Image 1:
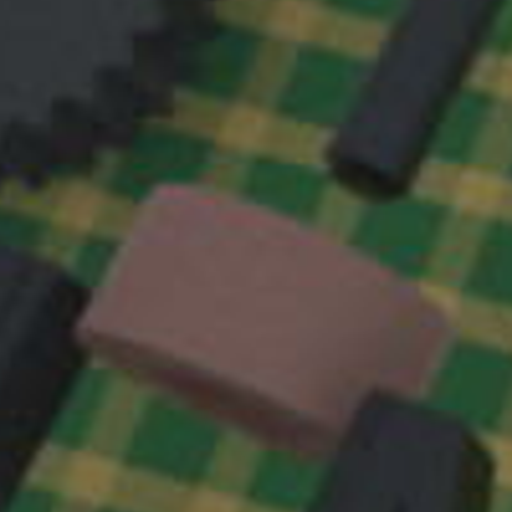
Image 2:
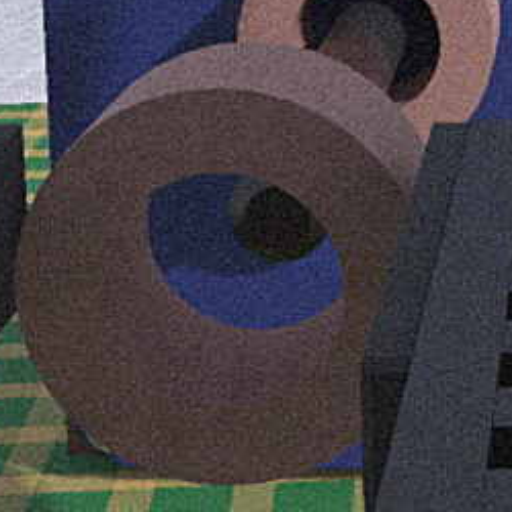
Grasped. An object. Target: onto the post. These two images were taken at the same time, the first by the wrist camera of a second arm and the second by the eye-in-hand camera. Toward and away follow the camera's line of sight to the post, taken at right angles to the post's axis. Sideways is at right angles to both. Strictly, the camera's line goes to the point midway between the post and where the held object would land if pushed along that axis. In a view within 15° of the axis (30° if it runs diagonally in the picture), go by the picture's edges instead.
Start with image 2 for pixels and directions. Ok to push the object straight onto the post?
Yes. It's lined up and straight, so slide it straight on.
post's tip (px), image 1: (358, 189)
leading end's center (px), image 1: (307, 262)
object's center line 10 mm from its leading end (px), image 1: (244, 382)
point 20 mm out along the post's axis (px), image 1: (235, 425)
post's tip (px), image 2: (277, 218)
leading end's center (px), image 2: (257, 224)
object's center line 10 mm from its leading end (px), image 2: (228, 278)
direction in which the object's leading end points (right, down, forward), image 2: [-0.01, -0.15, 0.99]
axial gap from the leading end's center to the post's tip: 7.2 mm
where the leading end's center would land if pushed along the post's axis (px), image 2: (275, 190)
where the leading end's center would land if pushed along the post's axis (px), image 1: (350, 179)
